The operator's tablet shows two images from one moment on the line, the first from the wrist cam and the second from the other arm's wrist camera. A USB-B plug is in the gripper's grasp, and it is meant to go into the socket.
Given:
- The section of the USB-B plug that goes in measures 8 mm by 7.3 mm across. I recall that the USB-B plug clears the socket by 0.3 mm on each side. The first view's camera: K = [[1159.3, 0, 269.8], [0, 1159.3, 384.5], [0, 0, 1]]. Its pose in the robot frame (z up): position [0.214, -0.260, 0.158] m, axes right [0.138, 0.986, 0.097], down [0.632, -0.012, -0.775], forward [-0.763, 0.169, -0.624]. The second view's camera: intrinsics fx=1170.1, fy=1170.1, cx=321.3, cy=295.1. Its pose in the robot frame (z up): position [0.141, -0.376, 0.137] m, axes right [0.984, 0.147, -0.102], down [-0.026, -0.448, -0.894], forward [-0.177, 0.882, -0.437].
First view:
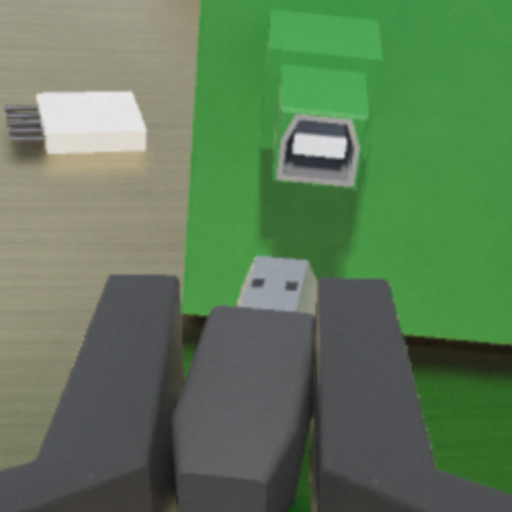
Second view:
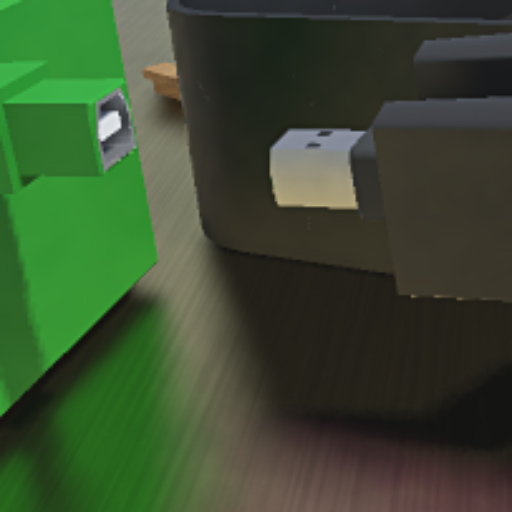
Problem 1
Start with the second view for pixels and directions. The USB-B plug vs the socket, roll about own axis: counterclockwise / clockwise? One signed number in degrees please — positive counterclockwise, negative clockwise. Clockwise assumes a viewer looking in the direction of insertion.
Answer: +5.3
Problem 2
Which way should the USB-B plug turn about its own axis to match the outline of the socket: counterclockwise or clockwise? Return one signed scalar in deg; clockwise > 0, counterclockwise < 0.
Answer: +5.3
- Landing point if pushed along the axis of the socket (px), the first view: (285, 173)
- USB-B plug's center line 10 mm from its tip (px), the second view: (355, 167)
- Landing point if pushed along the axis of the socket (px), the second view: (106, 162)
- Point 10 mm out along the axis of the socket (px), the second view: (181, 127)
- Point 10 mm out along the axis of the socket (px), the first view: (320, 190)
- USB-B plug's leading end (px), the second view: (284, 164)
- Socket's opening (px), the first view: (319, 150)
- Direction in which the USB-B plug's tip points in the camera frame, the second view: [-0.90, -0.08, 0.44]
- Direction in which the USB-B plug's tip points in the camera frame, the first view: [0.15, -0.58, 0.80]
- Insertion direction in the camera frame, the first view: [0.03, -0.63, 0.78]
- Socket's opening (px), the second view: (114, 127)
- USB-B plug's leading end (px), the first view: (282, 286)
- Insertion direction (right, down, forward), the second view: [-0.95, -0.05, 0.32]
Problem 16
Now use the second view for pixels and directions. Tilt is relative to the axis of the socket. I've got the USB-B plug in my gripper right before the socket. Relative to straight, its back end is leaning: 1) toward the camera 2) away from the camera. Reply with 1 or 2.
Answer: 1
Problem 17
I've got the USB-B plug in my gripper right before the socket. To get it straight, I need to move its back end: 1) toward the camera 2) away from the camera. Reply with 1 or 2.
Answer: 2
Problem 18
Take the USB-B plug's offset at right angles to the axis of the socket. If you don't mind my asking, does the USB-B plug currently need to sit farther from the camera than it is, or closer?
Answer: farther
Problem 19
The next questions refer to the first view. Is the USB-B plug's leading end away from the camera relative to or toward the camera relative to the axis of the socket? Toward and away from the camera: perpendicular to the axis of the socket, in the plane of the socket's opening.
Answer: Away
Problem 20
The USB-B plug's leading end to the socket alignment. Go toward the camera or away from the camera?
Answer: Toward
